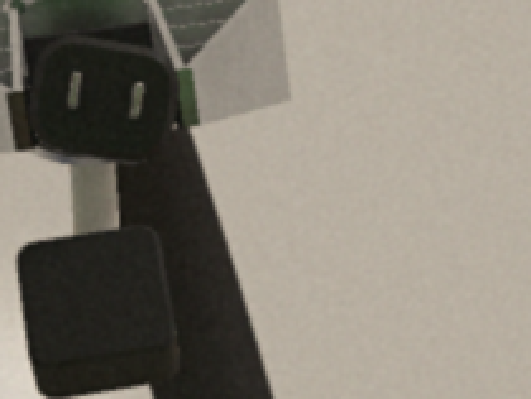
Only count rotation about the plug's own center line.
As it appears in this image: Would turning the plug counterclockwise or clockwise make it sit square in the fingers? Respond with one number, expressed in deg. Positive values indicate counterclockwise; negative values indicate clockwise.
17.6
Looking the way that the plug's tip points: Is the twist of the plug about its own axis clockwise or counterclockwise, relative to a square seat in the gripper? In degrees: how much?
17.6 degrees counterclockwise
